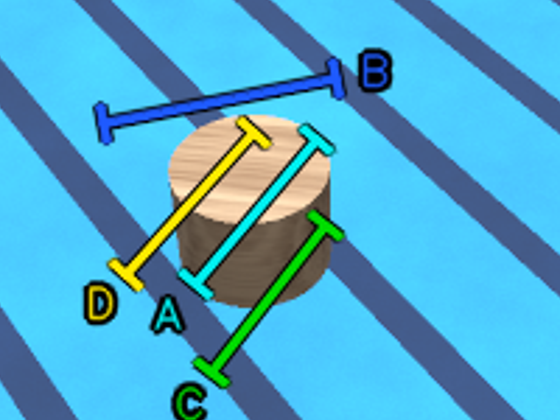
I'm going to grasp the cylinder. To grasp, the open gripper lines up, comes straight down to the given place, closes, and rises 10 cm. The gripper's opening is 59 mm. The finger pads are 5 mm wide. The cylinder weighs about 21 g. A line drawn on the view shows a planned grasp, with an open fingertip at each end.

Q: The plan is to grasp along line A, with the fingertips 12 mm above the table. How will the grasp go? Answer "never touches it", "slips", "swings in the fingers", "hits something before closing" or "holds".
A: holds
